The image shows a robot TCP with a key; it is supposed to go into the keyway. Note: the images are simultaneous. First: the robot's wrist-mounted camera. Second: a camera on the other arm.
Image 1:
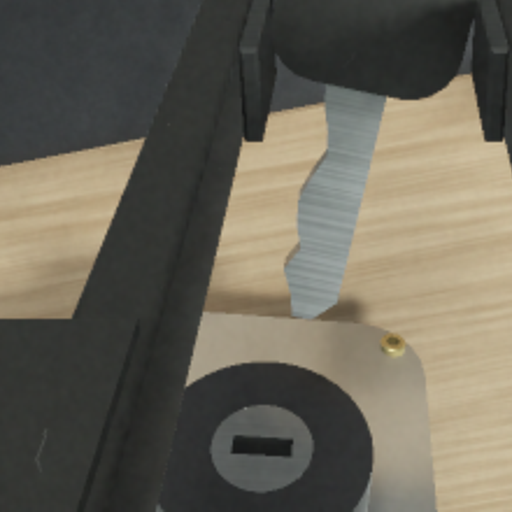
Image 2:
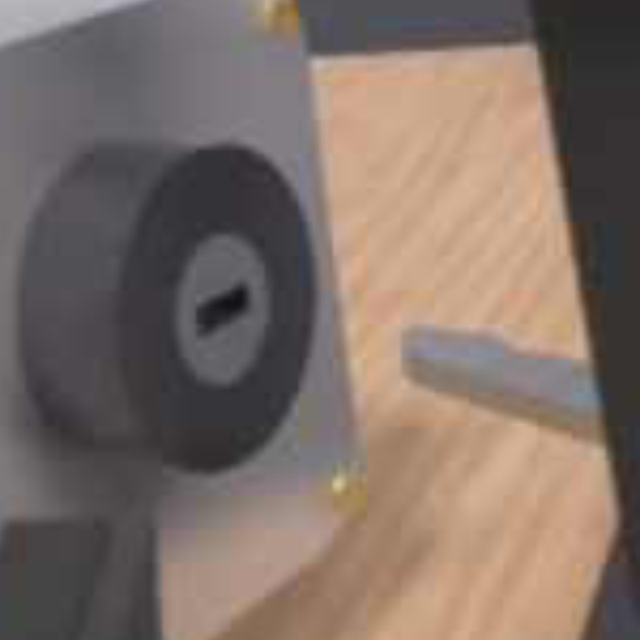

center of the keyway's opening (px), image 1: (262, 446)
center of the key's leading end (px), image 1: (302, 311)
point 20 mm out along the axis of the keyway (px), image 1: (271, 327)
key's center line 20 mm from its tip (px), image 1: (335, 171)
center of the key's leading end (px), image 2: (410, 344)
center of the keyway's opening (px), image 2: (223, 309)
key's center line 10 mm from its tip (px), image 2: (505, 374)
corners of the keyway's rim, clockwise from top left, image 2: (194, 308), (246, 280), (251, 310), (199, 339)
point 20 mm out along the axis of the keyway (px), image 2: (406, 326)
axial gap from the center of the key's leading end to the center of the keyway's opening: 23 mm
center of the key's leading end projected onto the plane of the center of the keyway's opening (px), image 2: (198, 323)
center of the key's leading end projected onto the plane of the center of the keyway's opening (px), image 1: (290, 448)
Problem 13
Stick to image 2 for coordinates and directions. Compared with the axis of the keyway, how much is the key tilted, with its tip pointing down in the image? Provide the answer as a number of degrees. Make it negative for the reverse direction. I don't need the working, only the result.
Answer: -9.8
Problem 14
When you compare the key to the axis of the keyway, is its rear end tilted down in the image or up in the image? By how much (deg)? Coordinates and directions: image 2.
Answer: down, 9.8 degrees
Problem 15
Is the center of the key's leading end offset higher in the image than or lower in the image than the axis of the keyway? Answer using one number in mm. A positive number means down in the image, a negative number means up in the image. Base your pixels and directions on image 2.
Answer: +1
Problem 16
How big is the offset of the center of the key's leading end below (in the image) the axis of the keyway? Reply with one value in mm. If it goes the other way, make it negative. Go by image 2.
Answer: +1
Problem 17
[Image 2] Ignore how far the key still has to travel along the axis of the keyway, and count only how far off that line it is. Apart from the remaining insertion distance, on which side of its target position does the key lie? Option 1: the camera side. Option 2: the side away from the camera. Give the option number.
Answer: 1
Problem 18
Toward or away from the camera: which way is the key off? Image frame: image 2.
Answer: Toward the camera
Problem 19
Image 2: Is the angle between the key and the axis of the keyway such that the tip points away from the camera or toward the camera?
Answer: away
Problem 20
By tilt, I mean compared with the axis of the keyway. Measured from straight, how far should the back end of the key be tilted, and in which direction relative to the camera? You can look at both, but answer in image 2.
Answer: 4.2°, away from the camera
